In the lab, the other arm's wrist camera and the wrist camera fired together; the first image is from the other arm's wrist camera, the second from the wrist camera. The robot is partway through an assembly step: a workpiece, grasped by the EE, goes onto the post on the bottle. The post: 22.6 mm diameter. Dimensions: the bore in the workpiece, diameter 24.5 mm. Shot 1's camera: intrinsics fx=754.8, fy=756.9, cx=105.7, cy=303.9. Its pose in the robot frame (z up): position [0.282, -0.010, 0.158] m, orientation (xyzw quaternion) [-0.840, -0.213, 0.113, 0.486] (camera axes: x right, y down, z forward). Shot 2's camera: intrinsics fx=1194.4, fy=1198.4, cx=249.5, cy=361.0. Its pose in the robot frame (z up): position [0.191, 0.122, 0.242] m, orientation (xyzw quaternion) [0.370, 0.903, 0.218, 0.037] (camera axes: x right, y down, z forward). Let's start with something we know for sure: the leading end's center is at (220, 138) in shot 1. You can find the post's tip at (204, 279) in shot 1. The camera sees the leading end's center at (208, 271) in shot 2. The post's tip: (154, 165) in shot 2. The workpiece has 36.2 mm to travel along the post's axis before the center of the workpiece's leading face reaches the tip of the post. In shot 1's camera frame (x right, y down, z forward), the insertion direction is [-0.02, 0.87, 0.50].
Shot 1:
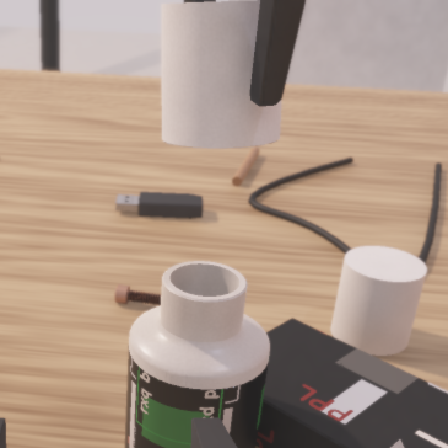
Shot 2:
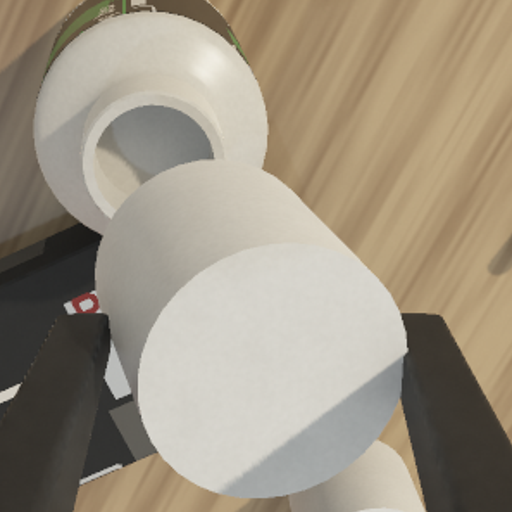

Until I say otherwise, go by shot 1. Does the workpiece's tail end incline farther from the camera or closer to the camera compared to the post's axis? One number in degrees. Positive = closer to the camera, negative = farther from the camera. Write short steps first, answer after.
Leading end at (220, 138)
30 mm back along its center line: (223, 9)
If it were straight, that would be at (232, 11)
The difference has a component of 2.9 px farther from the camera
At about 0.7 px/mm, that's 2.9 / 0.7 = 4.1 mm
Its tail end leans asin(4.1 / 30) = 8° that way, so its leading end points closer to the camera
So: -8
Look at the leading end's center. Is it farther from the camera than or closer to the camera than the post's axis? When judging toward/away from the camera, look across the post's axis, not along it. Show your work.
Shot 1: leading end at (220, 138), post at (204, 279)
Shot 2: leading end at (208, 271), post at (154, 165)
Let g be the gap along the axis, d the offset away from shot 1's camera, and s the offset to the right in shot 1
s ≈ 0.6 mm
In shot 1 it looks 35.3 mm out along the axis: 0.88 g + 0.47 d = 35.3
In shot 2 it looks 5.8 mm across the axis (right is positive): 0.86 d - 0.51 s = 5.8
Solving: g = 36.3 mm, d = 7.1 mm
So: farther
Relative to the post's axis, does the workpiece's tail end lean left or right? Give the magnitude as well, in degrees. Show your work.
Leading end at (220, 138)
30 mm back along its center line: (223, 9)
If it were straight, that would be at (232, 11)
The difference has a component of 9.4 px left
At about 4.33 px/mm, that's 9.4 / 4.33 = 2.2 mm
Its tail end leans asin(2.2 / 30) = 4° that way, so its leading end points right
So: 4 degrees left
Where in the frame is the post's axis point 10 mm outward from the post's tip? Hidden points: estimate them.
(207, 245)
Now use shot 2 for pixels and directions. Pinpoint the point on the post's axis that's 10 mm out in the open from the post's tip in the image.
(155, 184)
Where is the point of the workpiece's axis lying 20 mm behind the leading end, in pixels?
(247, 332)
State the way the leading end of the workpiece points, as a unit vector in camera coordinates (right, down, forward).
[-0.25, -0.41, 0.88]
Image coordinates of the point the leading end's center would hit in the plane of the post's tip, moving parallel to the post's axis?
(194, 188)
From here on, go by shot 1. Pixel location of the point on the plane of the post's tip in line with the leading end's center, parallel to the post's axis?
(207, 267)
